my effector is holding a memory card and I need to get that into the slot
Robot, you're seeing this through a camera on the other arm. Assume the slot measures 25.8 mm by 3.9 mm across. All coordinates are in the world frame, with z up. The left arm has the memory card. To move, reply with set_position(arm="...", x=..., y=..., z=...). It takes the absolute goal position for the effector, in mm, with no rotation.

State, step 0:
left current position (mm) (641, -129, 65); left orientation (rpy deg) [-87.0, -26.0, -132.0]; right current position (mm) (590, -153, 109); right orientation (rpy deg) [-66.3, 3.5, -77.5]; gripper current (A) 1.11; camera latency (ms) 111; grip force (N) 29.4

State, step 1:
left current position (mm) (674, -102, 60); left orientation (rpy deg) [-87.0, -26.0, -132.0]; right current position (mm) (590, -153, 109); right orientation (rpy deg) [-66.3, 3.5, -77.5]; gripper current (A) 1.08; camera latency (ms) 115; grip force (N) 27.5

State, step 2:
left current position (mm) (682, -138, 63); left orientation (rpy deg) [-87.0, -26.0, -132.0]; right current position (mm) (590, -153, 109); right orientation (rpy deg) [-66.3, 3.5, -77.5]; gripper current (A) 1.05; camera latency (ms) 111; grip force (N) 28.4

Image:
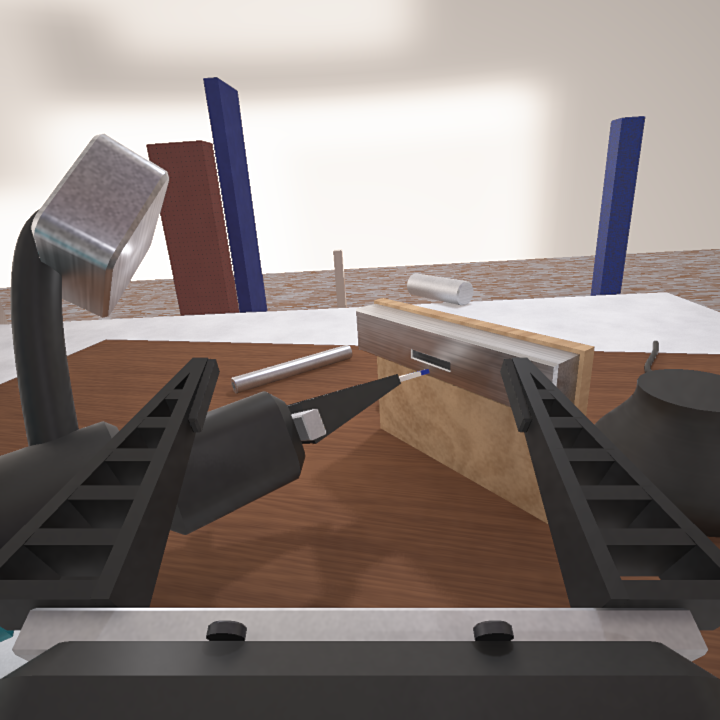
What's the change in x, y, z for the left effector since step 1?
(8, -36, 3)
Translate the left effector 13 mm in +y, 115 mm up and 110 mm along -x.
set_position(arm="left", x=572, y=-125, z=178)
